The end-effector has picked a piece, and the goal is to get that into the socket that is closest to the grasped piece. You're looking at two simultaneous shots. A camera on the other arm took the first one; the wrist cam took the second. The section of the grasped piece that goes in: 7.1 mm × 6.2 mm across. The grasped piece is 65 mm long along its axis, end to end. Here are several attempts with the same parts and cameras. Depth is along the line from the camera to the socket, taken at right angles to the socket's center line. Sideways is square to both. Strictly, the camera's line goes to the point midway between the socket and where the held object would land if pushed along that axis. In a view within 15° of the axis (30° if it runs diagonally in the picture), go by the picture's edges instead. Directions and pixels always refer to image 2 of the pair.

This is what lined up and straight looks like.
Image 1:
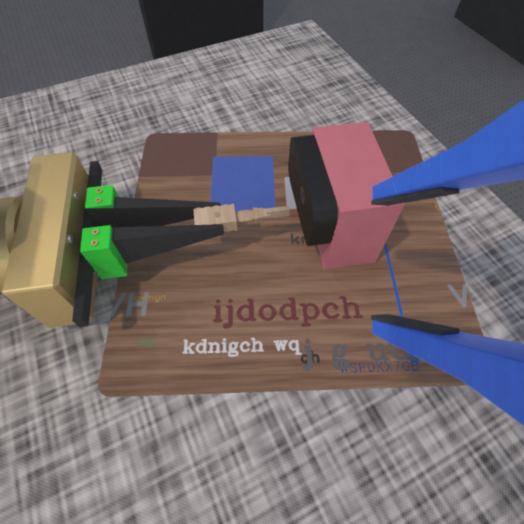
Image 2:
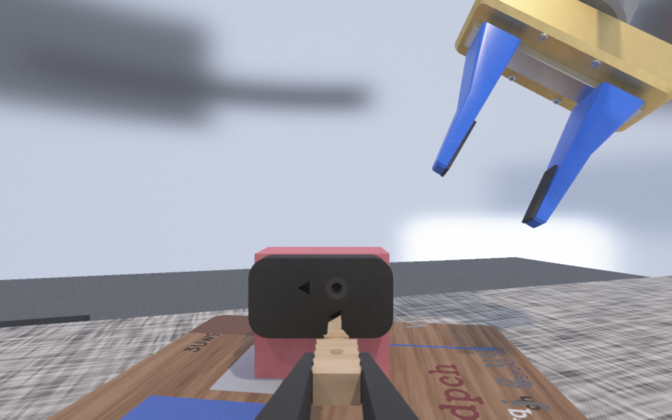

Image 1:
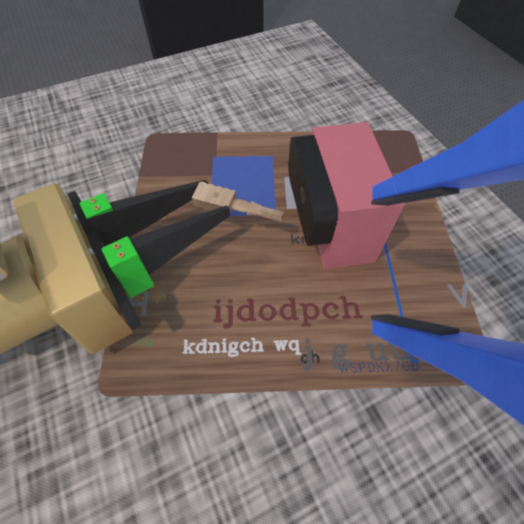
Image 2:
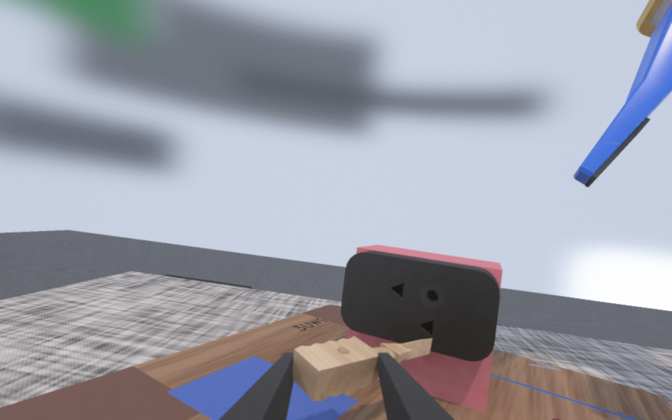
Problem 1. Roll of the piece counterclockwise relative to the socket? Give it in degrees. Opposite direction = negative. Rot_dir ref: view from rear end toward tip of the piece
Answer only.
-5
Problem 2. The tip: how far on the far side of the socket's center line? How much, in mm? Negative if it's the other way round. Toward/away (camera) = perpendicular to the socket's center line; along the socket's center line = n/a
2
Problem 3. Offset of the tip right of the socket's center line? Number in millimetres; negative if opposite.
3
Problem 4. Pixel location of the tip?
[427, 343]
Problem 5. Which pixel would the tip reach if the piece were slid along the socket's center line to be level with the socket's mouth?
[431, 335]
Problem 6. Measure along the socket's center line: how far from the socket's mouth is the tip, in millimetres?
13 mm

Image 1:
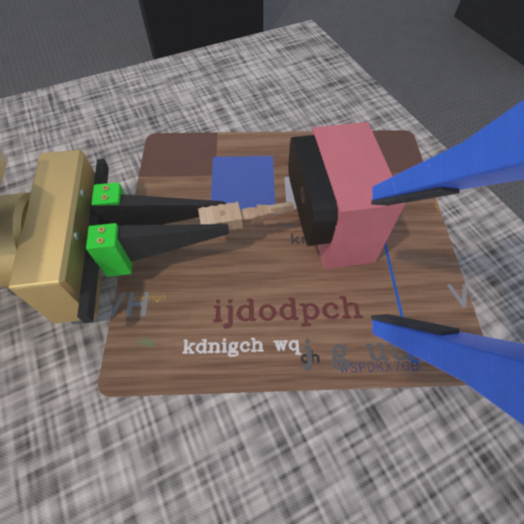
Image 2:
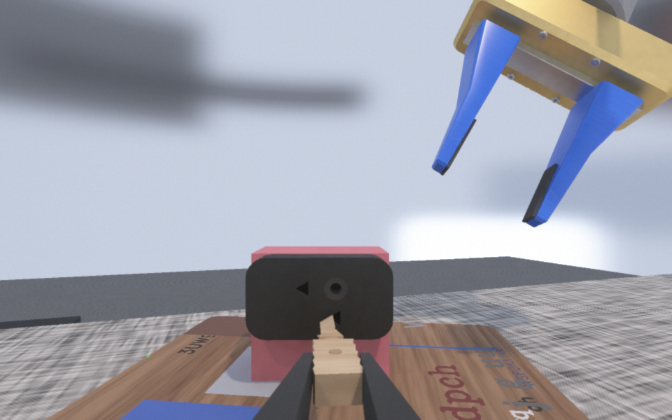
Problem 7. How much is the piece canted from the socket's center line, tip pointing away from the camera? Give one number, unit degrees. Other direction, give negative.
0
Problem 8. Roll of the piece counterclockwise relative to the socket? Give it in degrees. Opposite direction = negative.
0
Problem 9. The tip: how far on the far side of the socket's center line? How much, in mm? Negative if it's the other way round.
0
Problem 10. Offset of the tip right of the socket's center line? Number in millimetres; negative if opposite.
-4
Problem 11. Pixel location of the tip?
[328, 322]
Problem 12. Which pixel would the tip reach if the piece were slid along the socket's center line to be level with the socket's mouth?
[328, 319]
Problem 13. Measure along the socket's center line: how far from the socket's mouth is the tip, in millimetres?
5 mm
